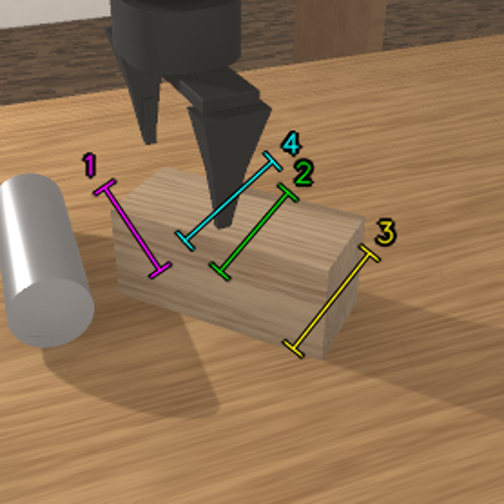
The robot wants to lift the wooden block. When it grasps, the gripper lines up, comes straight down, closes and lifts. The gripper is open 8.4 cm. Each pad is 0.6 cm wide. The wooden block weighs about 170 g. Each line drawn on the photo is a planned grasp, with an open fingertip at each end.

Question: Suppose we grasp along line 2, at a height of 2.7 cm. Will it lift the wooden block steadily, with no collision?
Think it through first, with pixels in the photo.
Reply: Open fingertips: (219, 271) and (288, 192)
Way in: a finger hits the wooden block at (212, 230).
Answer: No.
